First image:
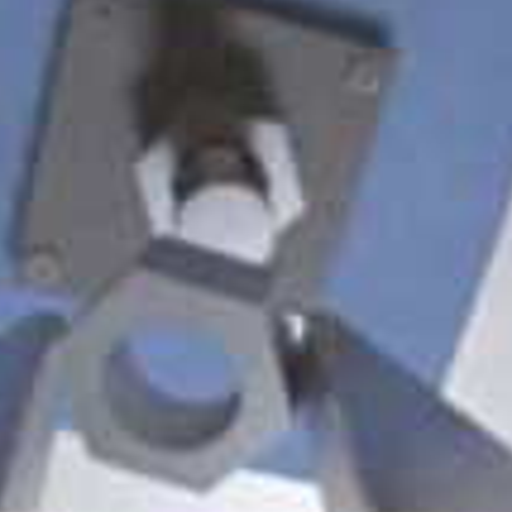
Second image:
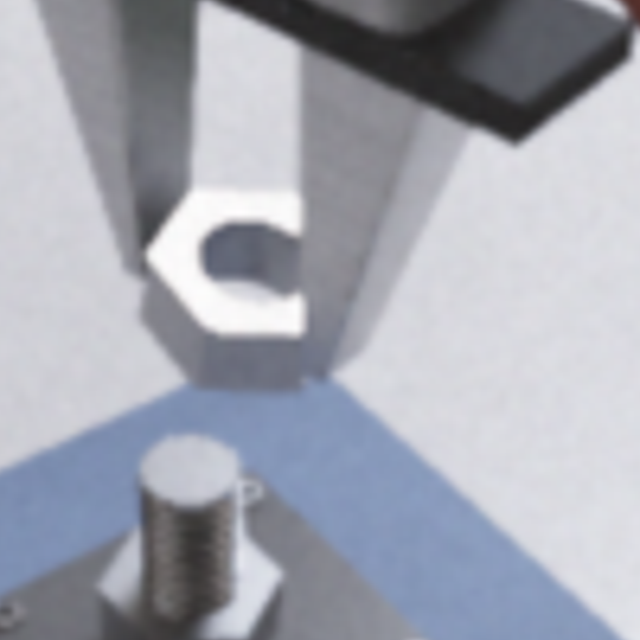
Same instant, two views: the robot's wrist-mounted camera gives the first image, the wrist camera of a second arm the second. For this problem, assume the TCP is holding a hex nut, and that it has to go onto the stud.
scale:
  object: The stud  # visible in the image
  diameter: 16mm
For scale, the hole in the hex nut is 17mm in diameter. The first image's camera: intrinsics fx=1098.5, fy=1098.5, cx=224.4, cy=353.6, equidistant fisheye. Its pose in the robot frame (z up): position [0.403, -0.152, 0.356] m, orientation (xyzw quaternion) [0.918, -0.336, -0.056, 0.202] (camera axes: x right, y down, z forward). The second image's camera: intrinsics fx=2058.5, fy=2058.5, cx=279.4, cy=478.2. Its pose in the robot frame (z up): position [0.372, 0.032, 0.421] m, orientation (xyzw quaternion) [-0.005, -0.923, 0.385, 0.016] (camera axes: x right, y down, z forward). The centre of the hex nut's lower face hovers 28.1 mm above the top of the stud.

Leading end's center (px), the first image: (193, 341)
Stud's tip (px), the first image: (225, 232)
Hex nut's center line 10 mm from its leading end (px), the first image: (177, 374)
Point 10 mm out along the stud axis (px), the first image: (227, 254)
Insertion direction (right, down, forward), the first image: [-0.03, -0.41, 0.91]
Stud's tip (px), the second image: (189, 468)
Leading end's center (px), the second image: (239, 324)
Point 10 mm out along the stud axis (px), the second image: (189, 421)
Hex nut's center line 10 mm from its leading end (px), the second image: (250, 277)
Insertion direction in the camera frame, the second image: [-0.03, 0.71, 0.70]
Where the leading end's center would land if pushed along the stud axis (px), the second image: (236, 464)
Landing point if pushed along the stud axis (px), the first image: (192, 267)
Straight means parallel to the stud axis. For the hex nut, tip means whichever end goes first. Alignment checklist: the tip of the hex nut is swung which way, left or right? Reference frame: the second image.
left
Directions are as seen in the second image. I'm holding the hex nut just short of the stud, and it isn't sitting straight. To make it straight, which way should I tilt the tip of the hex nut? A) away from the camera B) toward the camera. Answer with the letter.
B
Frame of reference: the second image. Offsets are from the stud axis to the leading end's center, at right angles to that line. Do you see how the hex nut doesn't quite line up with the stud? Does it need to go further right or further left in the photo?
It needs to go further left.
